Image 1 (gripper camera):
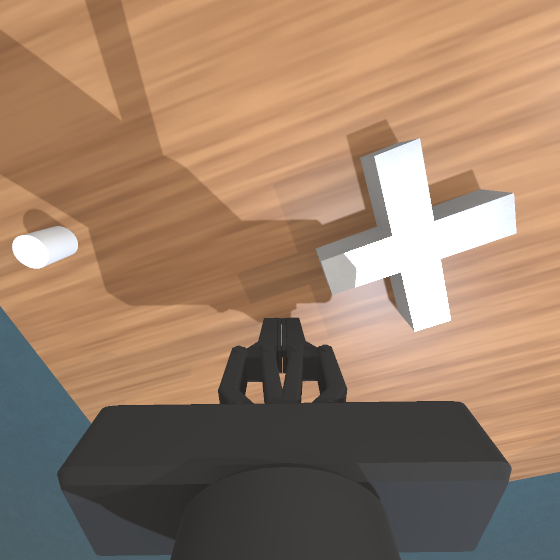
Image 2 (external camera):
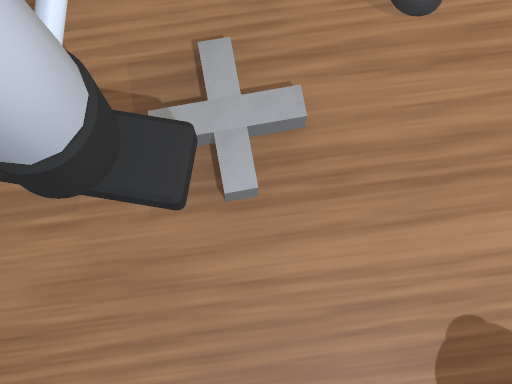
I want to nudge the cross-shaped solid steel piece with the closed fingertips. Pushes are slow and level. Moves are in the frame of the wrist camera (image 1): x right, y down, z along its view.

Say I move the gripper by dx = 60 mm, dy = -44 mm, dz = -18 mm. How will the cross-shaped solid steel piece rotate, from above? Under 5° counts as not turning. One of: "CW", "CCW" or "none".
CW
